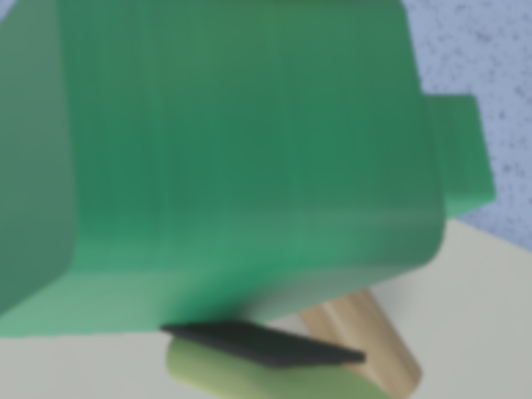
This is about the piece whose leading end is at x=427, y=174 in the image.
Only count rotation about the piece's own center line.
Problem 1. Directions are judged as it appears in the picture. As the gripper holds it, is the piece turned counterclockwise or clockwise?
Counterclockwise
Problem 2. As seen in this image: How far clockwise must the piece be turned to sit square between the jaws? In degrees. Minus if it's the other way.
+17
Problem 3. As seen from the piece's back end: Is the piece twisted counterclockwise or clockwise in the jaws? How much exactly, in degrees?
17° counterclockwise
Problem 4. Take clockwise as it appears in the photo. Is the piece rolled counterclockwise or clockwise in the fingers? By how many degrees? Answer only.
17° counterclockwise
